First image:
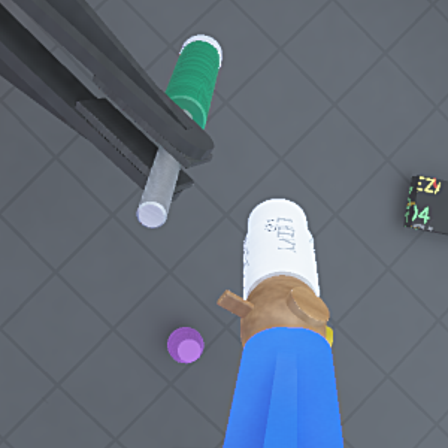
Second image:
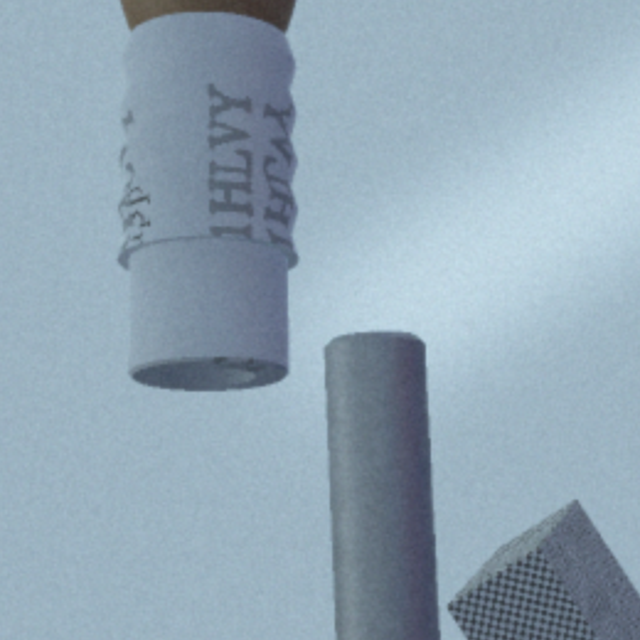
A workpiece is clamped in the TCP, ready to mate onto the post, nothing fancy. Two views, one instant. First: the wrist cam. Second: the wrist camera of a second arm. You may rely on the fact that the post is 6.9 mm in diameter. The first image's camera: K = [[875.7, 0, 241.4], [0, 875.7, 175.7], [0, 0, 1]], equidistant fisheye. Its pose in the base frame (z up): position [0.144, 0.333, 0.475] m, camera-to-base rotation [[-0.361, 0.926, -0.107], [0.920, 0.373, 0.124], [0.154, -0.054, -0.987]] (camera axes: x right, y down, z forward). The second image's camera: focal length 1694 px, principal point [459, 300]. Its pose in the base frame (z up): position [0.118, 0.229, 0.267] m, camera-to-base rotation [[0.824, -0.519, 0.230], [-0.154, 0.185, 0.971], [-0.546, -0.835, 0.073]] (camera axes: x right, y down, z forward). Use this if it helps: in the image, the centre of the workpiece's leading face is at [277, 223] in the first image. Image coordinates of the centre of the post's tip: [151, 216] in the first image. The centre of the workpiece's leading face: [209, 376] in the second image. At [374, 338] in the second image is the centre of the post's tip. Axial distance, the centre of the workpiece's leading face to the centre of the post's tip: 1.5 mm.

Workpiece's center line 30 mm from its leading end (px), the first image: [281, 302]
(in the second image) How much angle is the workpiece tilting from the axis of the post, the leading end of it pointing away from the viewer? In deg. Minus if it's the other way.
-3
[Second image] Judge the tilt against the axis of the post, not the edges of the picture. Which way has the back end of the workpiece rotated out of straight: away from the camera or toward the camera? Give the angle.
Away from the camera, 3°
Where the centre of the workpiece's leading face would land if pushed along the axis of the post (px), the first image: [277, 220]
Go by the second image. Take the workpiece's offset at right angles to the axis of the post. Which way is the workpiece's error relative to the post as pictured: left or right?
Left
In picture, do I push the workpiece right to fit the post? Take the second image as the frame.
Yes
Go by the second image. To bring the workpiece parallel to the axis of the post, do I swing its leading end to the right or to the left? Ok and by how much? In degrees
Right, 1°
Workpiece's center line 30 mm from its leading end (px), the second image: [208, 35]
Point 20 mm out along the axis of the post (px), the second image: [361, 56]
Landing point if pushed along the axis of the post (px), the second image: [209, 394]
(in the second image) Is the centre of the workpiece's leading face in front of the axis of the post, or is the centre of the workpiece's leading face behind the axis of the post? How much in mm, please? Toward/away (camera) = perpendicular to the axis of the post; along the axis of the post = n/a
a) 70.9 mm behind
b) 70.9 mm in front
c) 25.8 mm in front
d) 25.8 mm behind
d
